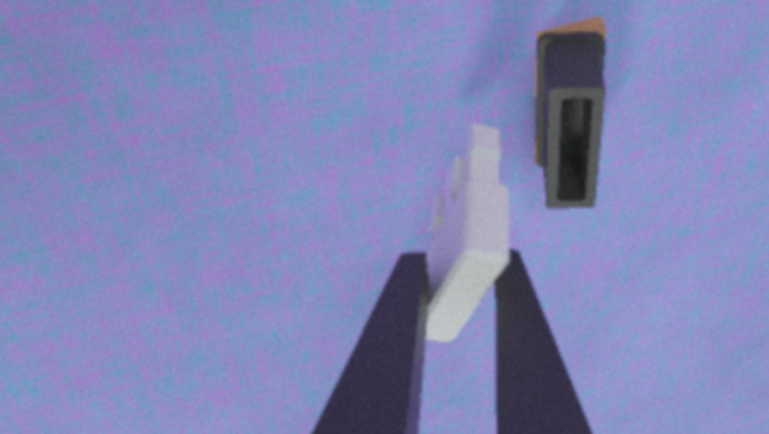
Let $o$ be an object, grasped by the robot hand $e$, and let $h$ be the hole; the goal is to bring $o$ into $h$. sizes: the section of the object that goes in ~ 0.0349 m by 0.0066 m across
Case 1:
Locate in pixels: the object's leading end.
[464, 167]
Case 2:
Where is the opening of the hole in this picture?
[574, 152]
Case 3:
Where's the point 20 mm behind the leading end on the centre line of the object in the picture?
[460, 239]
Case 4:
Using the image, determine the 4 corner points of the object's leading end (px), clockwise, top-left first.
[471, 122], [500, 129], [457, 205], [432, 200]
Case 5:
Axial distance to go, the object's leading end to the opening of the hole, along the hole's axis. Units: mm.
13.0 mm
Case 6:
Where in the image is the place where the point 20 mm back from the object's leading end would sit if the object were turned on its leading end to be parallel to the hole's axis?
[463, 231]
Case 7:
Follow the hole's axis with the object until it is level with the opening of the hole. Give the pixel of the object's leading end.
[465, 130]
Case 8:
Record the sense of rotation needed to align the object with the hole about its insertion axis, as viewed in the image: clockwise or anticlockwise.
anticlockwise
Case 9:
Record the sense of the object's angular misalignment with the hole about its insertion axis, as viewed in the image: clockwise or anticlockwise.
clockwise
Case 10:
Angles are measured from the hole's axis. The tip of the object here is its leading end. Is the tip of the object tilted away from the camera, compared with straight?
No
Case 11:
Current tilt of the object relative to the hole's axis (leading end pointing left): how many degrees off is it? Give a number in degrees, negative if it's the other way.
-2
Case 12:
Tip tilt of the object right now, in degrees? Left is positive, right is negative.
-2°
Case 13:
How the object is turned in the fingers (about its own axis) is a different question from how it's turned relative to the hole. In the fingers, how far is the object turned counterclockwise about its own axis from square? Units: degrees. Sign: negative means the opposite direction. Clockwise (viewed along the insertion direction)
-21
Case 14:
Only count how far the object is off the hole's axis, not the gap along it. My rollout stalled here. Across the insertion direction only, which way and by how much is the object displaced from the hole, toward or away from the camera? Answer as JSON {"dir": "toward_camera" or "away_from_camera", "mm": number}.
{"dir": "toward_camera", "mm": 9.5}
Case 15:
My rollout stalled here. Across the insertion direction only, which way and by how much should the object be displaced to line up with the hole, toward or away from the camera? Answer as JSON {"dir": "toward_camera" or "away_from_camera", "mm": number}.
{"dir": "away_from_camera", "mm": 9.5}
